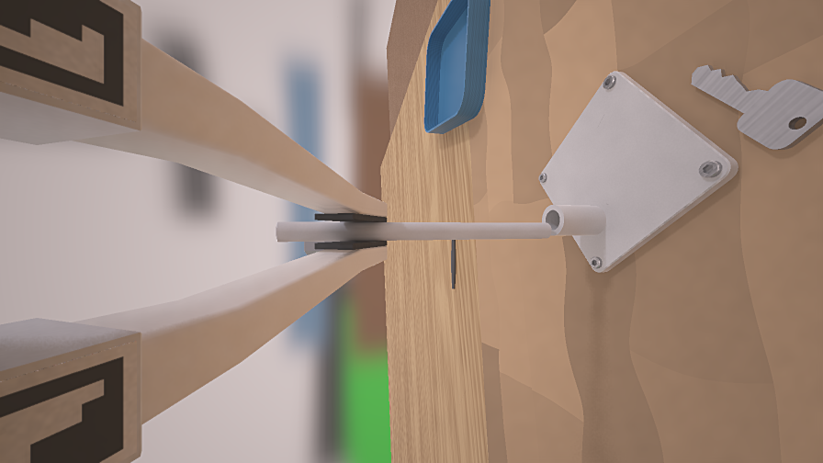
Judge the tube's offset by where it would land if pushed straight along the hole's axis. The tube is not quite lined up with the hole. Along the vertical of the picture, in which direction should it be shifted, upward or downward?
Upward
